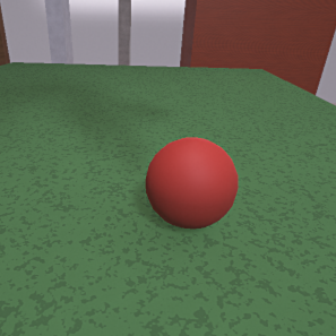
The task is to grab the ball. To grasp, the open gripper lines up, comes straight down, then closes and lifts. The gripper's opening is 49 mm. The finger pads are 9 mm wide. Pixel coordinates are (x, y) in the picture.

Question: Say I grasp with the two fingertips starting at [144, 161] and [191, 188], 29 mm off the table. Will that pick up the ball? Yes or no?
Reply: No
